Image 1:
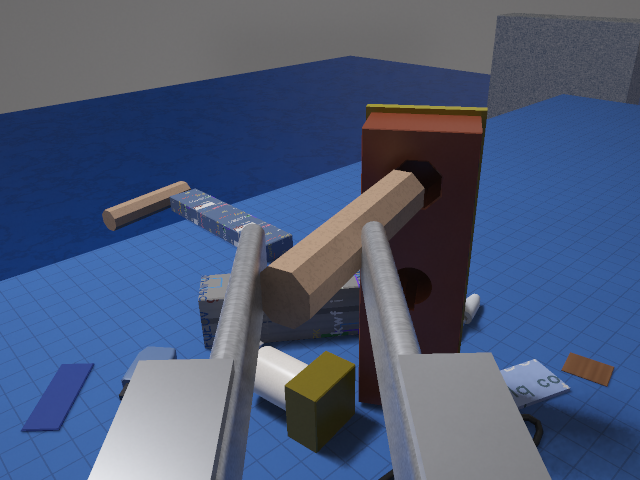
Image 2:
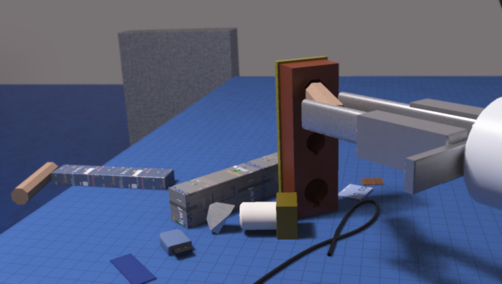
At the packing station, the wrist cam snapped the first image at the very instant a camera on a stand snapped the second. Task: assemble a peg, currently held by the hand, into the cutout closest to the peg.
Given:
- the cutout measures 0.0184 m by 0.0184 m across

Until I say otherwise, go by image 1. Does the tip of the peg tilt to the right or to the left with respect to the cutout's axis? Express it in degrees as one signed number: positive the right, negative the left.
16.5
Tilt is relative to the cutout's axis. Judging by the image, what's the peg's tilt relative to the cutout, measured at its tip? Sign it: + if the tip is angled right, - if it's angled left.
16.5°
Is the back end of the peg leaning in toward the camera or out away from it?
away
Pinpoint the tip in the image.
(401, 193)
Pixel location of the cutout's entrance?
(416, 185)
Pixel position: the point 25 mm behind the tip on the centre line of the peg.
(372, 219)
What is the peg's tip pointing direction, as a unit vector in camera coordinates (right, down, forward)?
[0.50, -0.40, 0.77]
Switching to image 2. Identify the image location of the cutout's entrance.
(315, 90)
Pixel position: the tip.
(316, 93)
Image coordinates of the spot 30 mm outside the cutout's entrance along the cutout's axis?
(333, 97)
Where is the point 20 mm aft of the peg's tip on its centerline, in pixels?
(321, 98)
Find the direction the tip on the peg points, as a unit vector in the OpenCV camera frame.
[-0.06, -0.29, 0.95]
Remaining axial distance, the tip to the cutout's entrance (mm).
9.9 mm
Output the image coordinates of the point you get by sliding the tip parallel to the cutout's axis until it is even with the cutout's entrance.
(310, 91)
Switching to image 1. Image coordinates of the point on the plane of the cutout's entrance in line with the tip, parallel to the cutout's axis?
(404, 183)
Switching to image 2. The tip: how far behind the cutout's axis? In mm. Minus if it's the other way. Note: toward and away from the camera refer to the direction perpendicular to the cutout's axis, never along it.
-4.1
